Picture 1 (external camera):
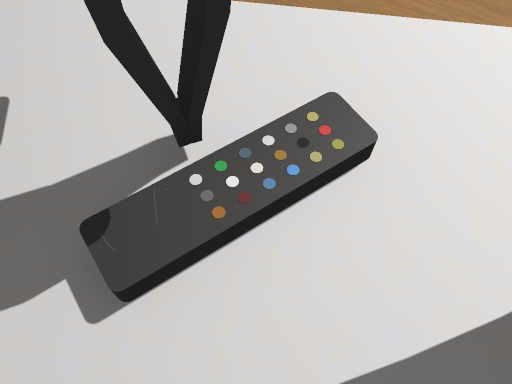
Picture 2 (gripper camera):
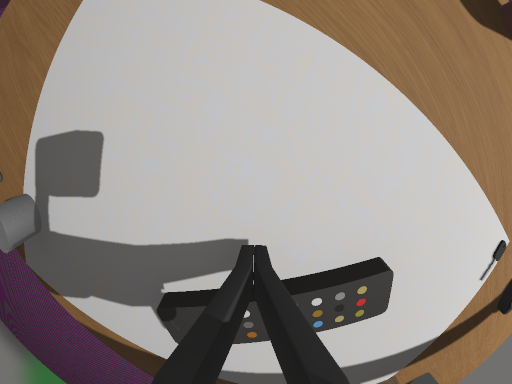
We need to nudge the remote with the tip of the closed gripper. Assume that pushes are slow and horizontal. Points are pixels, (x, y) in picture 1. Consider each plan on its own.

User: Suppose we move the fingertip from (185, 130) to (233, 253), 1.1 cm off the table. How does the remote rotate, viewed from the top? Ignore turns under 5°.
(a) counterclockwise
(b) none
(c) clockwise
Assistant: a

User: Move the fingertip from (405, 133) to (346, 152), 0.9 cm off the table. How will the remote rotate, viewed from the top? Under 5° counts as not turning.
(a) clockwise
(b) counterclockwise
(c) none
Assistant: c

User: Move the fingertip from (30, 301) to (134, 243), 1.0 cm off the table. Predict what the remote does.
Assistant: It slides along with almost no turn.

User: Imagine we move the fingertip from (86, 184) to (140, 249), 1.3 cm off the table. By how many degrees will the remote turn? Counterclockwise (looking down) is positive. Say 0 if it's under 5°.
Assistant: 21

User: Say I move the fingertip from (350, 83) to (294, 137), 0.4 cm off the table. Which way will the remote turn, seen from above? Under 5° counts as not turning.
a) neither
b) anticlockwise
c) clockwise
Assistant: a

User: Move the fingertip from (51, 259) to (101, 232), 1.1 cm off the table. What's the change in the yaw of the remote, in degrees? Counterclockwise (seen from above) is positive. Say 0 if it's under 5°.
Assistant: 0
